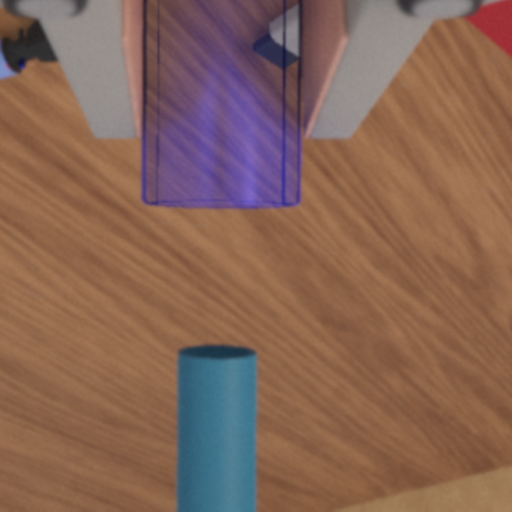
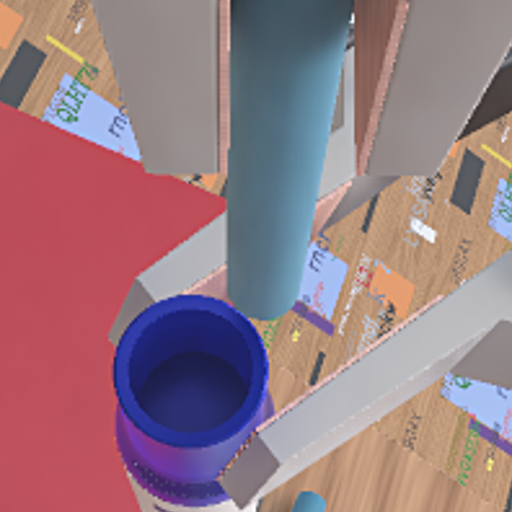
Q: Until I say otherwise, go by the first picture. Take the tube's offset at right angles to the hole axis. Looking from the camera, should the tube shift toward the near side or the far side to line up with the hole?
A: Far side
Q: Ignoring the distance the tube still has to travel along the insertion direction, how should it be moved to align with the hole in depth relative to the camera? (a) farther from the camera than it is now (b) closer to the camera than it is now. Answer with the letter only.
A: a
